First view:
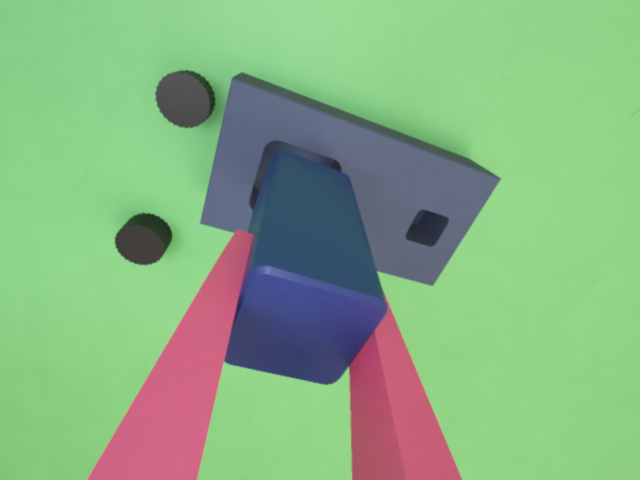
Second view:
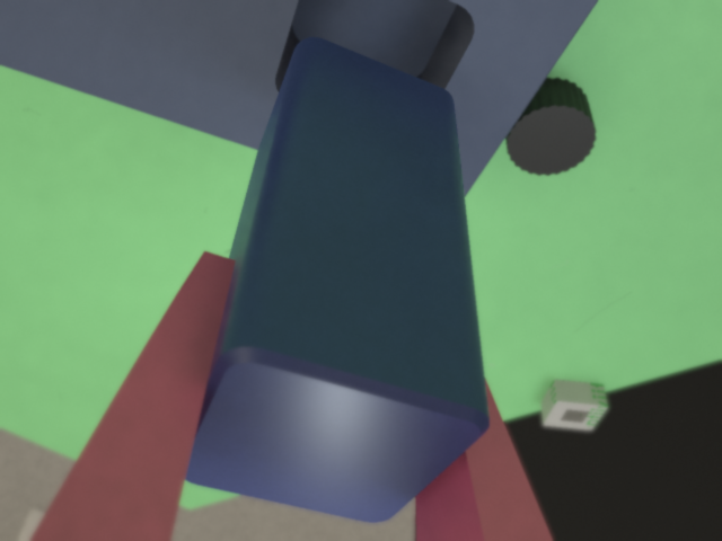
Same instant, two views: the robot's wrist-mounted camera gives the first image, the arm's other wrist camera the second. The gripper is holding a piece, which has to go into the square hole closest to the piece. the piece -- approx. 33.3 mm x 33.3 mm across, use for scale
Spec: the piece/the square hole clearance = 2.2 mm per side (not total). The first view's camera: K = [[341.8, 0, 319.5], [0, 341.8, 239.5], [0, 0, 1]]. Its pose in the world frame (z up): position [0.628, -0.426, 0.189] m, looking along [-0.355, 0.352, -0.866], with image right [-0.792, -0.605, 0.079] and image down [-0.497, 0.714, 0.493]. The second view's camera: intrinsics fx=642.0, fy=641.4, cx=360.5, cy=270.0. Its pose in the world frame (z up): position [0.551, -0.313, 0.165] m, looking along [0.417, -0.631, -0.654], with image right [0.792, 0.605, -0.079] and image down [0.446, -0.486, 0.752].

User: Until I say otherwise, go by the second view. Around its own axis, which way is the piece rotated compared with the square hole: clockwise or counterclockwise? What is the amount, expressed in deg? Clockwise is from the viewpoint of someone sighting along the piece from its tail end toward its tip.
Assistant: 2° clockwise
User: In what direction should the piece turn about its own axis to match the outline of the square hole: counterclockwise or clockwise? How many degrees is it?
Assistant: 2° counterclockwise
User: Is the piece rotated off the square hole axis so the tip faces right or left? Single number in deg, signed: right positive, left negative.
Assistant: -2
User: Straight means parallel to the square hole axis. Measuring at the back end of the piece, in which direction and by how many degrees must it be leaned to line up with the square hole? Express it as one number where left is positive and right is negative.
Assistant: +2°
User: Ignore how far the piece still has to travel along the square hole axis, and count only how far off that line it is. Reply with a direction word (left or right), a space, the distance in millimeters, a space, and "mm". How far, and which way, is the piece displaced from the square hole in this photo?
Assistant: left 2 mm
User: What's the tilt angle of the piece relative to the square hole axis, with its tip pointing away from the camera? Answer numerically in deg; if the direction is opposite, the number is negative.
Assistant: 4
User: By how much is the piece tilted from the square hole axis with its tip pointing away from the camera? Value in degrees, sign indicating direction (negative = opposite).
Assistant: 4
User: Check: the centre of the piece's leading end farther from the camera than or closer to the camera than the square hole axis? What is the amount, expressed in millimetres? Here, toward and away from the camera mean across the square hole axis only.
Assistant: 4 mm farther
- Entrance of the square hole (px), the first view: [294, 187]
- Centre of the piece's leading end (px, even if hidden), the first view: [300, 196]
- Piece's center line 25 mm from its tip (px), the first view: [300, 227]
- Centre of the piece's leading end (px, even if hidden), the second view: [351, 129]
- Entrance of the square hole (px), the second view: [370, 58]
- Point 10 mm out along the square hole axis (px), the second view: [366, 83]
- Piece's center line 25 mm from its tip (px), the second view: [344, 206]
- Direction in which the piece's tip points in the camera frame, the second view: [0.04, -0.71, 0.70]
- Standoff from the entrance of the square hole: 21 mm
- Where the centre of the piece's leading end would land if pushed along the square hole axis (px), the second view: [360, 73]
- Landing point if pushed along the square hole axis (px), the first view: [299, 179]
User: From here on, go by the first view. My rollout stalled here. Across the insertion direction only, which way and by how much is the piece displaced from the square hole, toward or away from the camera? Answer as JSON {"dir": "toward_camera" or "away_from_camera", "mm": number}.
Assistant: {"dir": "toward_camera", "mm": 4}
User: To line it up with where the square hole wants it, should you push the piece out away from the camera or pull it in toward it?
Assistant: Push out
